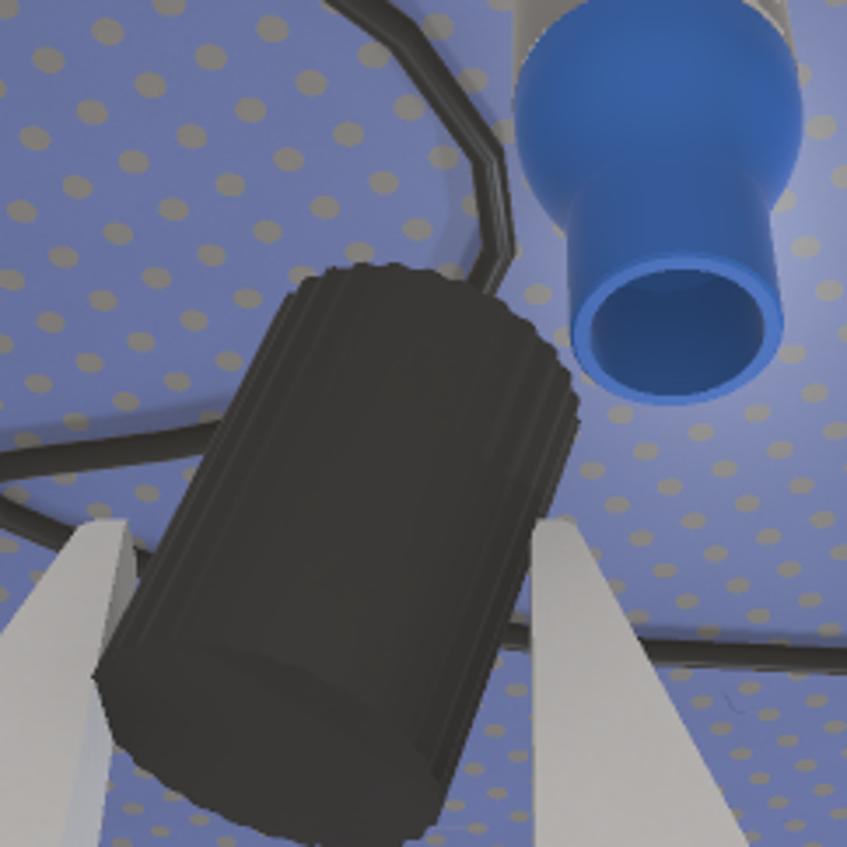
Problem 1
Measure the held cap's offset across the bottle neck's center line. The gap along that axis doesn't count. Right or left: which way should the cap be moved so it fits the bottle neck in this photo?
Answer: right

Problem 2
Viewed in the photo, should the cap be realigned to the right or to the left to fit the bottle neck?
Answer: Right

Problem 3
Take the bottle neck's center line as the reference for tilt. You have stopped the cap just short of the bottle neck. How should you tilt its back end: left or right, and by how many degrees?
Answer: Right, 16.9°

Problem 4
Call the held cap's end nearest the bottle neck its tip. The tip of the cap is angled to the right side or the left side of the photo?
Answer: It is angled to the right side.

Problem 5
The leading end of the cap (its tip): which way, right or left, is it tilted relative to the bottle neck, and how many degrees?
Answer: Right, 16.9°

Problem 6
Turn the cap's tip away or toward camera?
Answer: away

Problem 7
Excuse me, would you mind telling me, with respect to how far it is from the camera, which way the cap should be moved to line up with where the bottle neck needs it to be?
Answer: Farther from the camera

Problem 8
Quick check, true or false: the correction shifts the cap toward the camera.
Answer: False
